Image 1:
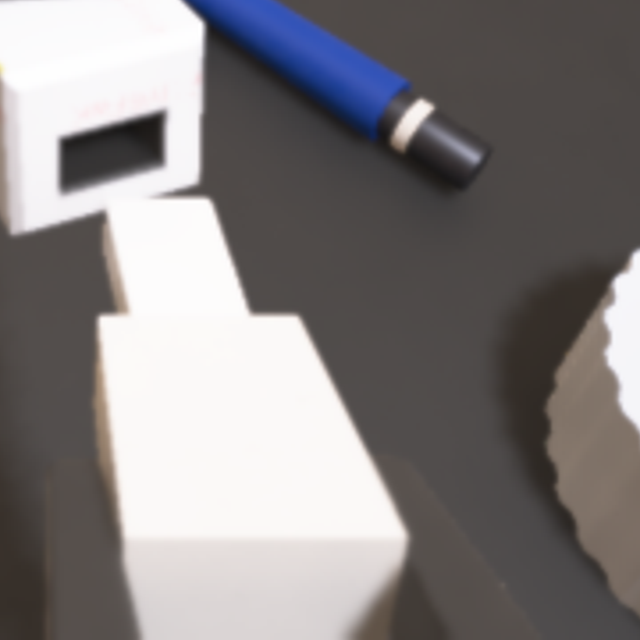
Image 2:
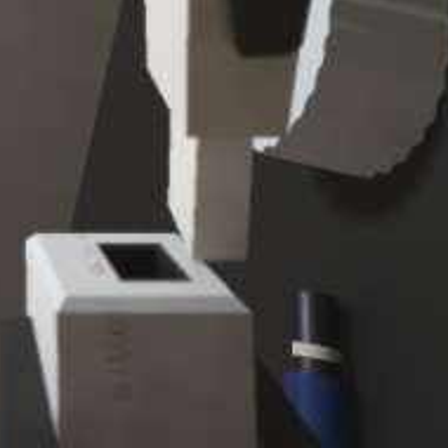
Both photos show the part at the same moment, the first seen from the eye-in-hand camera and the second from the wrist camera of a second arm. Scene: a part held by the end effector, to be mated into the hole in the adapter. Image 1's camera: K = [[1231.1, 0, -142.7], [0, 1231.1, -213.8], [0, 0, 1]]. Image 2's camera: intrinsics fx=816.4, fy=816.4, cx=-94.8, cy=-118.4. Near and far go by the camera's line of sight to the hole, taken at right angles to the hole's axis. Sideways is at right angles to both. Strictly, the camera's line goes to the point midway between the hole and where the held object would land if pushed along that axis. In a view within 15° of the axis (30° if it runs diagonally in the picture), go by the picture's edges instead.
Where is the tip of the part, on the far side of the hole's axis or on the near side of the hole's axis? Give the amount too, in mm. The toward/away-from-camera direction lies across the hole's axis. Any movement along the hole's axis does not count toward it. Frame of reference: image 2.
far side, 7 mm
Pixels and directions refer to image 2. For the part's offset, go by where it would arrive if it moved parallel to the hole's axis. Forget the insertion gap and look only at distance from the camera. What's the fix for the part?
Move it toward the camera.
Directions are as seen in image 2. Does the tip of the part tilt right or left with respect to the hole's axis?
left
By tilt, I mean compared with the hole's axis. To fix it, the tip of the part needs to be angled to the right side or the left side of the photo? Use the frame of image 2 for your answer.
It needs to be angled to the right side.
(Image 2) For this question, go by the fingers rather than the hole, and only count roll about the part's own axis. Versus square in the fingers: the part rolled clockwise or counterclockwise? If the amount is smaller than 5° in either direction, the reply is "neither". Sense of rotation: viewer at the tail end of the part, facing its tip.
neither
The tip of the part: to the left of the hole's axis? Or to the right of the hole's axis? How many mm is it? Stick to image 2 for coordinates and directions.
right, 8 mm
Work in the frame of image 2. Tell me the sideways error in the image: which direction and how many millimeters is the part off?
Right, 8 mm
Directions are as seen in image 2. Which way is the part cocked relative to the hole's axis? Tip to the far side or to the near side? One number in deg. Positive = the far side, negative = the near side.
17
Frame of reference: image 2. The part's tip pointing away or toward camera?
away
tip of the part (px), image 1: (155, 222)
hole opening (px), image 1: (112, 152)
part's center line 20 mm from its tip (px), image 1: (196, 370)
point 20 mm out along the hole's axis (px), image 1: (208, 289)
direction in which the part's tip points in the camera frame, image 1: [0.03, -0.38, 0.92]
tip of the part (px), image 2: (205, 233)
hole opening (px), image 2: (141, 261)
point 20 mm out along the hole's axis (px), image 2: (137, 98)
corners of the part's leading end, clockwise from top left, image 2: (170, 209), (217, 209), (244, 260), (192, 260)
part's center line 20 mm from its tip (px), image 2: (211, 92)
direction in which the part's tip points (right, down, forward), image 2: [0.04, 0.98, 0.21]
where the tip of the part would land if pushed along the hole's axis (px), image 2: (205, 249)
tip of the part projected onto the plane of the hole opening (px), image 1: (147, 210)
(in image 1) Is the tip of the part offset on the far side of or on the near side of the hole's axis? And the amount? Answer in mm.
far side, 10 mm
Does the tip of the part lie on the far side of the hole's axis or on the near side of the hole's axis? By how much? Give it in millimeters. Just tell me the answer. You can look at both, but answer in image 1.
far side, 10 mm
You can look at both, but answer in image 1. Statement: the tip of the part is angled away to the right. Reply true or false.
true
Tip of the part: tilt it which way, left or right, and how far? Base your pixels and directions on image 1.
14° to the left
